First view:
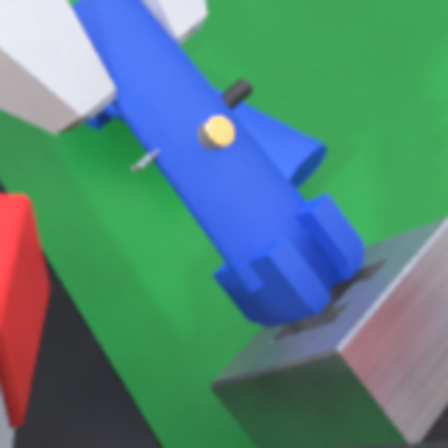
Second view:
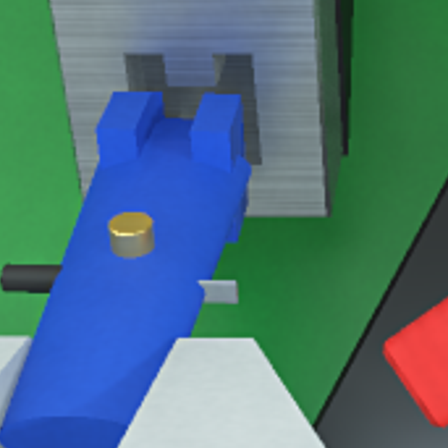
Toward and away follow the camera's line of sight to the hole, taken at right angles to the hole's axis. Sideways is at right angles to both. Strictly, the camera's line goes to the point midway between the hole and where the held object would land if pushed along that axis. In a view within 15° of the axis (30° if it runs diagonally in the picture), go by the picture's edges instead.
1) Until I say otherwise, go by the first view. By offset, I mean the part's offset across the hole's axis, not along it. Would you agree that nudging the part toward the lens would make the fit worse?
No
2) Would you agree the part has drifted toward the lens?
No
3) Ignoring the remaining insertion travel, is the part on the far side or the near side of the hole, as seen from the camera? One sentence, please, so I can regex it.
It is on the far side.
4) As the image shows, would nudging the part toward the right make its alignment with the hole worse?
No
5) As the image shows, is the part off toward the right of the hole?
No
